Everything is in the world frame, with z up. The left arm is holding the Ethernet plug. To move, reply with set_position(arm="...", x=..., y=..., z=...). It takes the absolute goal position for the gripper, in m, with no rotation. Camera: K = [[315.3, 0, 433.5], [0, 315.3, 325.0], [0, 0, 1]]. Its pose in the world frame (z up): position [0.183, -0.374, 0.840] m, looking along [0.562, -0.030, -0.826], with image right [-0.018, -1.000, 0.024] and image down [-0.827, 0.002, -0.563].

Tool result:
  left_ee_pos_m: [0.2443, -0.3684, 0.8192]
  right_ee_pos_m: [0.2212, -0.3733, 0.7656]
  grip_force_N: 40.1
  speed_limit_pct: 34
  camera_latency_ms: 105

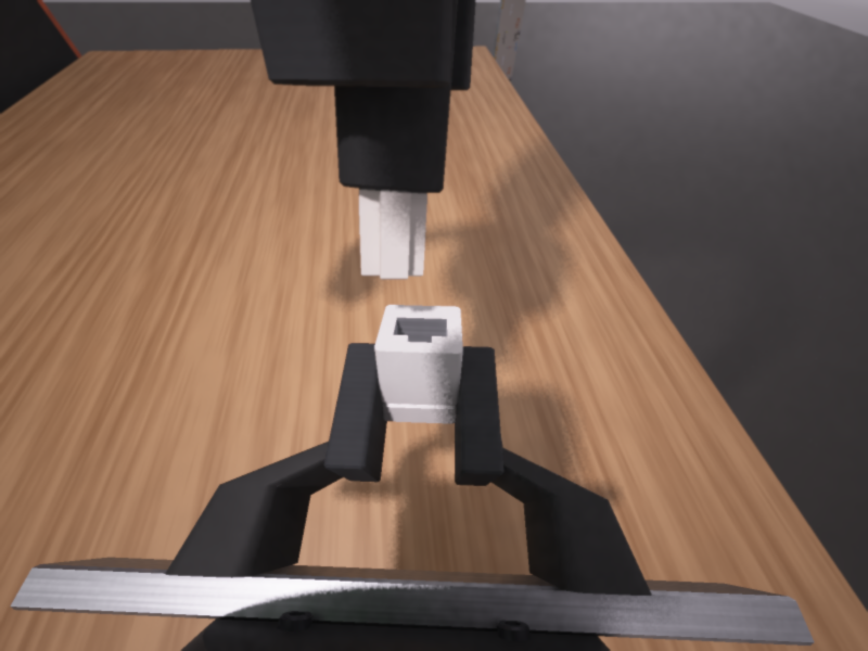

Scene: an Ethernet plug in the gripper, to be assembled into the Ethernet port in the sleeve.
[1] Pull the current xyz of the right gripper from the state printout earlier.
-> [0.2212, -0.3733, 0.7656]

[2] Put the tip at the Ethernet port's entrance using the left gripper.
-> set_position(arm="left", x=0.2399, y=-0.3742, z=0.8061)

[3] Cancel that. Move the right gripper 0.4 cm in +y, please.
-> set_position(arm="right", x=0.2212, y=-0.3693, z=0.7656)

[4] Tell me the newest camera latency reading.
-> 105 ms
